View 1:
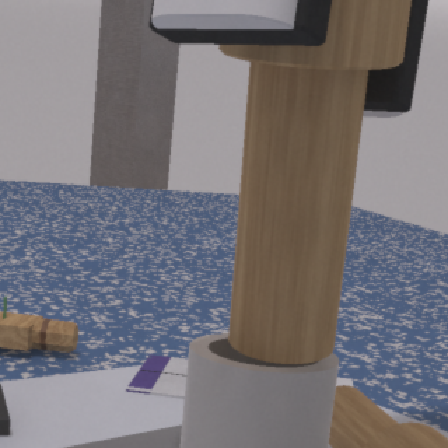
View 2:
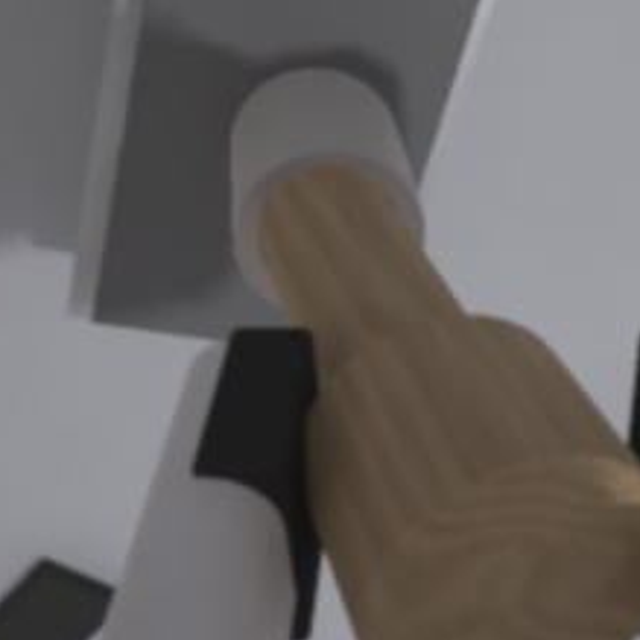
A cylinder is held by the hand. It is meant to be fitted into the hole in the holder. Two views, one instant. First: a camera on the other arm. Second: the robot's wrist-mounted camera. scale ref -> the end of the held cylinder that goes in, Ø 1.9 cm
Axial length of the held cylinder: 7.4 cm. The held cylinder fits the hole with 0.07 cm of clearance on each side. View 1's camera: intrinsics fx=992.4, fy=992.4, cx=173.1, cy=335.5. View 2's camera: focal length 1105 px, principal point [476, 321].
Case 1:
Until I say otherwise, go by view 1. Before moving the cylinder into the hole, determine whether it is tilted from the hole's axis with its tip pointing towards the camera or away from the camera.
away
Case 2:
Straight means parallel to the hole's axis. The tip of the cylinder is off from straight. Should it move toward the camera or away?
toward
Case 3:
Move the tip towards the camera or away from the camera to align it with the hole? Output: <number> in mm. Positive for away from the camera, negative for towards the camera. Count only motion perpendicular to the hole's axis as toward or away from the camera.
1
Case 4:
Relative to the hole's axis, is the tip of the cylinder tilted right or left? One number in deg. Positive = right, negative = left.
1
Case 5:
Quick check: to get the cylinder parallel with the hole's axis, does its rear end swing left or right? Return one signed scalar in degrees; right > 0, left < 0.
1
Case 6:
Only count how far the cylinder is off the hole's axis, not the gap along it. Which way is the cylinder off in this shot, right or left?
It's off to the right.
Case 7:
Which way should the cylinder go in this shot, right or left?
It should go left.
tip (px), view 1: [280, 342]
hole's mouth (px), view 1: [263, 351]
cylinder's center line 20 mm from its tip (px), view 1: [291, 235]
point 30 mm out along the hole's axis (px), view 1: [282, 185]
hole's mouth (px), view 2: [331, 238]
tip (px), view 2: [326, 229]
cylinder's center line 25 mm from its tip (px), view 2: [374, 317]
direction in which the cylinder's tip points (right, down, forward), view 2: [-0.34, -0.49, 0.80]
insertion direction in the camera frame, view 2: [-0.19, -0.56, 0.81]
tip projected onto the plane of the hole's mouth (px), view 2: [324, 221]
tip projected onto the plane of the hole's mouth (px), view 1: [279, 354]
